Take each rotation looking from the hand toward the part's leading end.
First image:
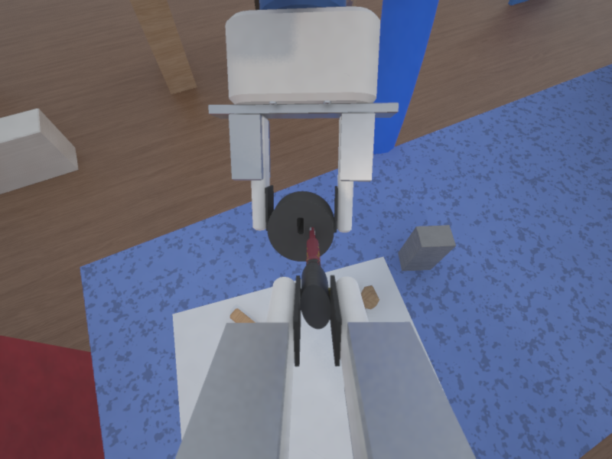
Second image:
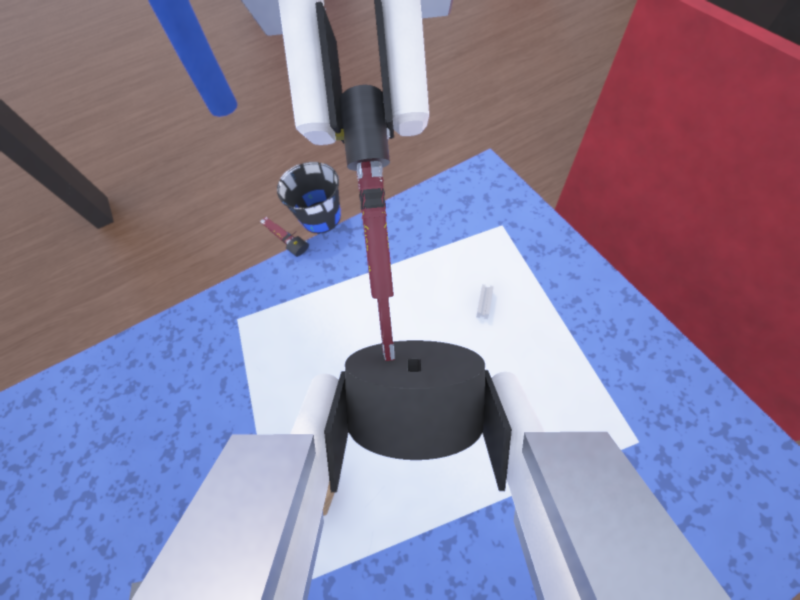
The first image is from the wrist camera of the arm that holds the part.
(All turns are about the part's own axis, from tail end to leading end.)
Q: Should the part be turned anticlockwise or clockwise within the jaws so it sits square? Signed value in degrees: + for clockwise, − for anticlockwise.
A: +8
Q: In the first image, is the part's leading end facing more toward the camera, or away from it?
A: Away
